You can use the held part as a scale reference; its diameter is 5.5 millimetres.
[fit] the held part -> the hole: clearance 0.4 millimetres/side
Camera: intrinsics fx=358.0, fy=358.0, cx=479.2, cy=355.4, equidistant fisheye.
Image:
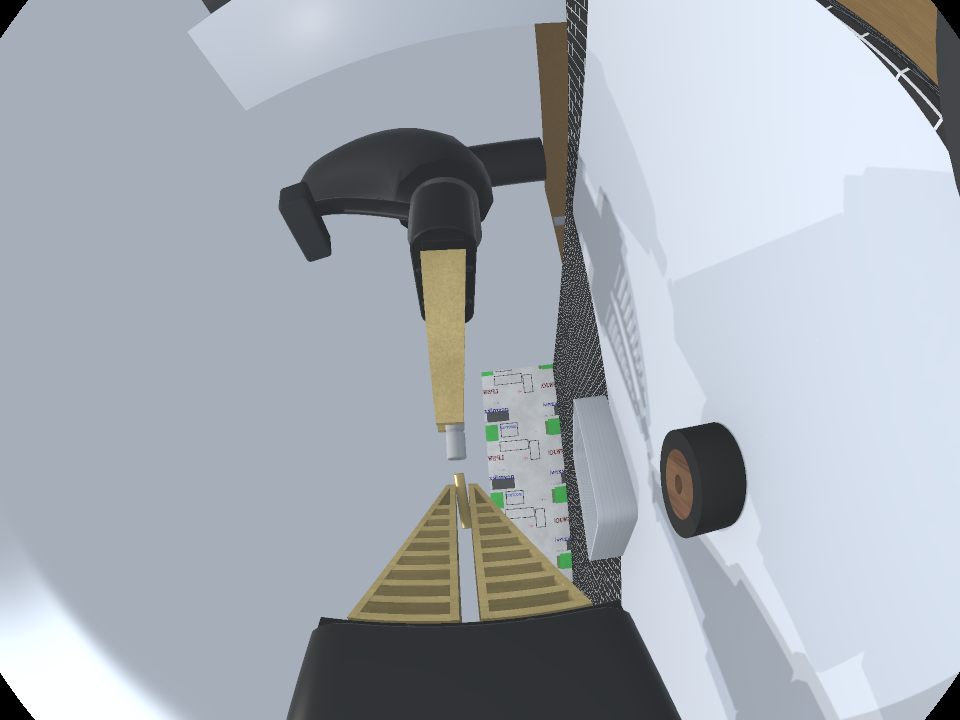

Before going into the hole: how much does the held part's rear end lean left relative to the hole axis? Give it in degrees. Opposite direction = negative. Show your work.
Tip at [458, 473]
20 mm back along its center line: [464, 512]
If it were straight, that would be at [460, 512]
The difference has a component of 3.9 px right
At about 2.03 px/mm, that's 3.9 / 2.03 = 1.9 mm
Its rear end leans asin(1.9 / 20) = 5° that way, so its tip points left
Answer: -5

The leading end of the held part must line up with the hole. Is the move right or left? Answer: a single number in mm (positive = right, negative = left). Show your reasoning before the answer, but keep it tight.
Tip at [458, 473], hole at [456, 459]
Gap along the axis ≈ 7.2 mm
Pushed straight in, it lands at [457, 459]
Its miss has a component of 0.9 px right
Scale that way ≈ 1.98 px/mm
Offset = 0.9 / 1.98 = 0.5 mm
Answer: -0.5

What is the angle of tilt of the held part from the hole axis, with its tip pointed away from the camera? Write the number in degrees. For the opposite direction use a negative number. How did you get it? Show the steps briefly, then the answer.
If it were straight, the held part would be seen about 82° from end-on
It's seen about 89° from end-on
Its rear end leans 89 - 82 = 7° away from the camera, so its tip points toward the camera
Answer: -7

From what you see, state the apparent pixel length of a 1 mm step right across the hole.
2.0

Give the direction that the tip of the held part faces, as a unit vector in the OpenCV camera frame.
[-0.16, -0.93, 0.33]
